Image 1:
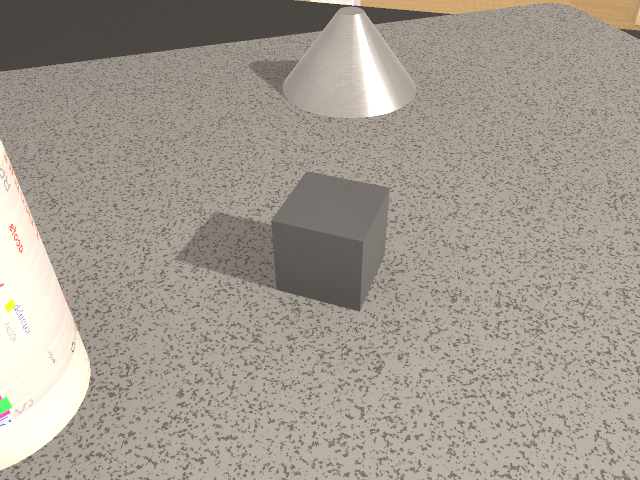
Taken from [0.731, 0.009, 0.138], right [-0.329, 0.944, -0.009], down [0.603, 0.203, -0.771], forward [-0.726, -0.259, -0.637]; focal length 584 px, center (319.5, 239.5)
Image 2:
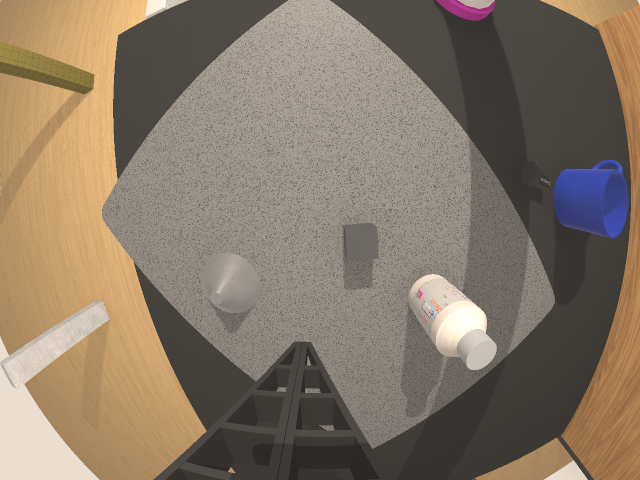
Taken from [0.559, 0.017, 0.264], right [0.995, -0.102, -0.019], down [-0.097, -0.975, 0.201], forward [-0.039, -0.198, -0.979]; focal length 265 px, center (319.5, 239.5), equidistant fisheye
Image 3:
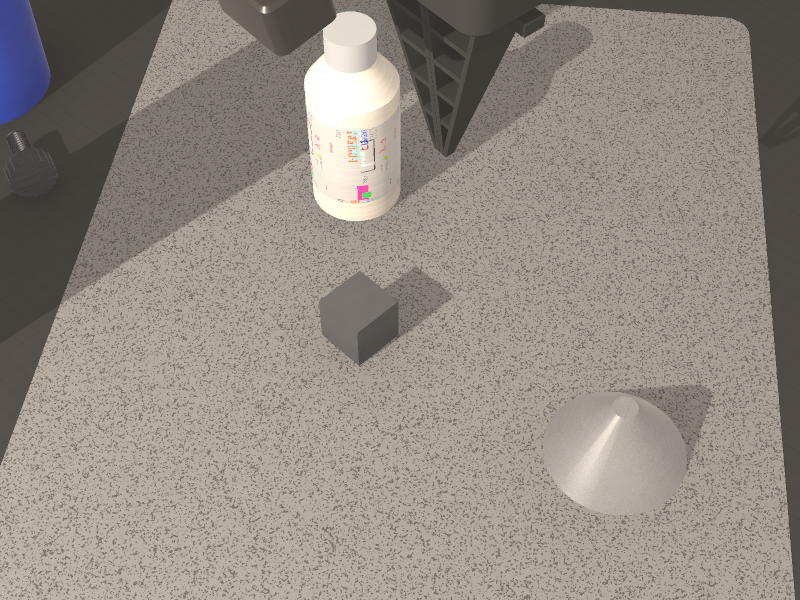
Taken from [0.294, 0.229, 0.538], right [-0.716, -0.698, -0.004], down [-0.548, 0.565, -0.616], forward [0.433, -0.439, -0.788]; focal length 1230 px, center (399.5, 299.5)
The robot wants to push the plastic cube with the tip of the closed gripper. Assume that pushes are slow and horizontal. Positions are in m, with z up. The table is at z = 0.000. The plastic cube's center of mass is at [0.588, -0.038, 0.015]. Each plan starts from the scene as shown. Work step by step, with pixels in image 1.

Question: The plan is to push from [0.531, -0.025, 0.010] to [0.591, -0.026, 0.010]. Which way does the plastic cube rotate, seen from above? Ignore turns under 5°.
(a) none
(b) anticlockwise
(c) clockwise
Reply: Center of mass: [332, 239]
Path: [407, 170] to [363, 263]
Looking along the push, its line passes 0.012 m left of the center of mass.
Pushing on the left turns it clockwise.
Answer: c

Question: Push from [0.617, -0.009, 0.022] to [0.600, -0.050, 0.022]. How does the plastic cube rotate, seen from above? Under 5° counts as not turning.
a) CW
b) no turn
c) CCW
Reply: Center of mass: [332, 239]
Path: [397, 303] to [284, 235]
Looking along the push, its line passes 0.016 m left of the center of mass.
Pushing on the left turns it clockwise.
Answer: a

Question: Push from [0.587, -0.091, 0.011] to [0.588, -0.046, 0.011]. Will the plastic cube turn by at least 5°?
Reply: Center of mass: [332, 239]
Path: [192, 215] to [309, 242]
The line of the push goes through the center of mass.
That leaves almost no lever to turn it.
Answer: No.
